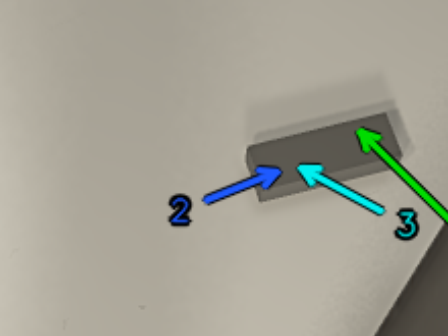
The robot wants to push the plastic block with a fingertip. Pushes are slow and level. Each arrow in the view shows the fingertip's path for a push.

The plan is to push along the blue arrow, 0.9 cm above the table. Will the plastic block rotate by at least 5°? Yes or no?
No
